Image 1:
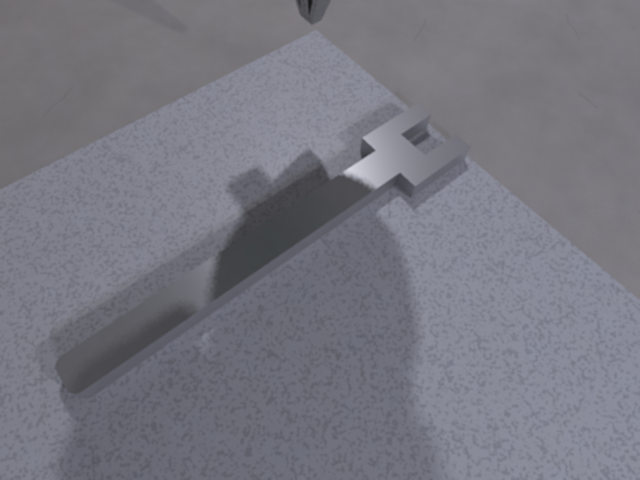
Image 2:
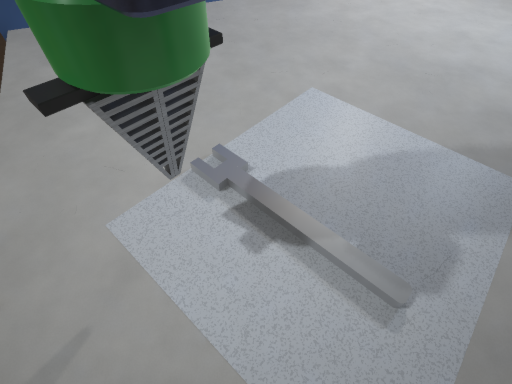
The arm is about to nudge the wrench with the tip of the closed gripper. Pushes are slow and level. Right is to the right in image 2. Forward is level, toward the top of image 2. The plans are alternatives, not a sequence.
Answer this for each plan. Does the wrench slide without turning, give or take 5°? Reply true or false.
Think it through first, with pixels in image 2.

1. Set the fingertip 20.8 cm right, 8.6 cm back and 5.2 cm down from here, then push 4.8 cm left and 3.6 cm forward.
Center of mass: (278, 208)
Path: (472, 324) to (386, 272)
Looking along the push, its line passes 0.1 cm right of the center of mass.
That leaves almost no lever to turn it.
Answer: true

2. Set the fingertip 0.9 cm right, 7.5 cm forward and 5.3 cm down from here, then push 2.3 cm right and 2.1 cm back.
Center of mass: (278, 208)
Path: (205, 156) to (226, 171)
The line of the push goes through the center of mass.
That leaves almost no lever to turn it.
Answer: true

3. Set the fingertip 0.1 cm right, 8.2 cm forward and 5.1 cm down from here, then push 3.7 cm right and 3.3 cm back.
Center of mass: (278, 208)
Path: (198, 150) to (232, 174)
The line of the push goes through the center of mass.
That leaves almost no lever to turn it.
Answer: true

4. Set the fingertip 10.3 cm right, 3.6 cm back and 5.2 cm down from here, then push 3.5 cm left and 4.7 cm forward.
Center of mass: (278, 208)
Path: (308, 254) to (263, 205)
Looking along the push, its line passes 0.9 cm left of the center of mass.
The fingertip meets that side 78° from head-on, so it slides along it, and the force ends up near the center of mass.
Answer: true

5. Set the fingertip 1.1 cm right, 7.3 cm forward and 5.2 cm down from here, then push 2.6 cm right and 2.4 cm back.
Center of mass: (278, 208)
Path: (207, 157) to (231, 174)
The line of the push goes through the center of mass.
That leaves almost no lever to turn it.
Answer: true
